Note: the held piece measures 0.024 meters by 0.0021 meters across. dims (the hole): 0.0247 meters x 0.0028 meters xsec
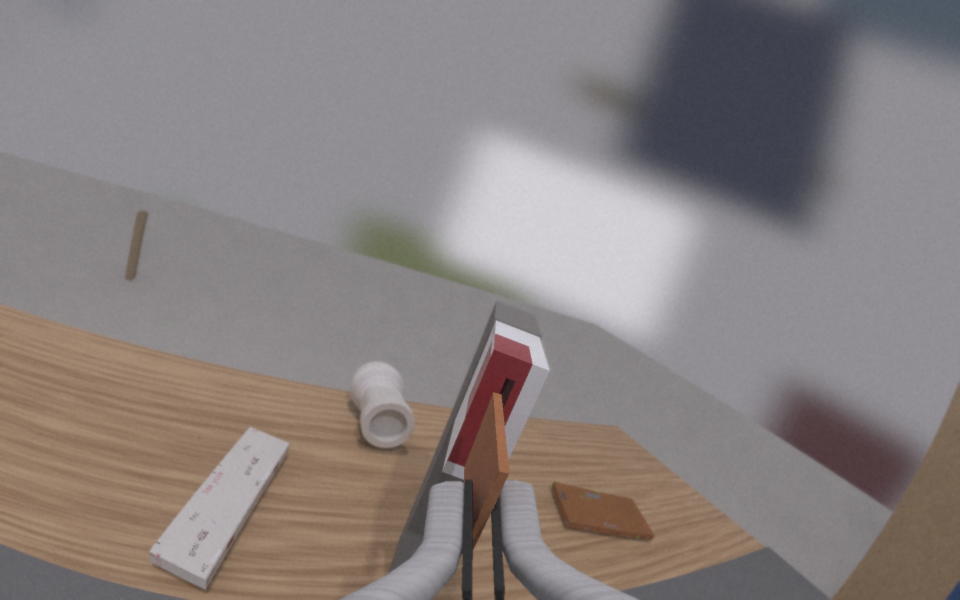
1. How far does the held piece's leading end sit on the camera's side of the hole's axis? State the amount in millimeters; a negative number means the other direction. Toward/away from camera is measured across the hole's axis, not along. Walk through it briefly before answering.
Leading end at (482, 432), hole at (494, 417)
Gap along the axis ≈ 12.8 mm
Pushed straight in, it lands at (484, 412)
Its miss has a component of 4.0 px nearer to the camera
Scale that way ≈ 3.21 px/mm
Offset = 4.0 / 3.21 = 1.2 mm
Answer: 1.2
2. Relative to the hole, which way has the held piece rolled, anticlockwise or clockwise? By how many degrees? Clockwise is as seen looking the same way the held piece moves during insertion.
3° anticlockwise
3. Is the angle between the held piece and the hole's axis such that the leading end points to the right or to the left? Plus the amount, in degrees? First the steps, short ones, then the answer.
Leading end at (482, 432)
30 mm back along its center line: (483, 510)
If it were straight, that would be at (474, 497)
The difference has a component of 9.9 px to the right
At about 5.07 px/mm, that's 9.9 / 5.07 = 2.0 mm
Its tail end leans asin(2.0 / 30) = 4° that way, so its leading end points to the left
Answer: 4° left
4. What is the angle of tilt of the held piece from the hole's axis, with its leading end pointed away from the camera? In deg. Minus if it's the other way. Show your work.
If it were straight, the held piece would be seen about 26° from end-on
It's seen about 32° from end-on
Its tail end leans 32 - 26 = 6° further from the camera, so its leading end points nearer to the camera
Answer: -6
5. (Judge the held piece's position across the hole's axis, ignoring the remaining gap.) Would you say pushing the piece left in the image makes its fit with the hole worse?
Yes
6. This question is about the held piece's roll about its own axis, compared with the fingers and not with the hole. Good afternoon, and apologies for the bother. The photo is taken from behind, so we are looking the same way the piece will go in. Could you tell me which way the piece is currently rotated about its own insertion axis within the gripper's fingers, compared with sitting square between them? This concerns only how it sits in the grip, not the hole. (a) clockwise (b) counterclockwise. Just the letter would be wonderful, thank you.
a
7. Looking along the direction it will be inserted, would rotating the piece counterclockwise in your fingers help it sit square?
Yes
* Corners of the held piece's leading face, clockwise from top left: (493, 391), (501, 394), (471, 468), (464, 467)
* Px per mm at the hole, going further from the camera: 3.2
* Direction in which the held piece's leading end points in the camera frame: [-0.01, -0.27, 0.96]
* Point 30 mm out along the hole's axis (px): (491, 471)
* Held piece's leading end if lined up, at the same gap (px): (493, 437)
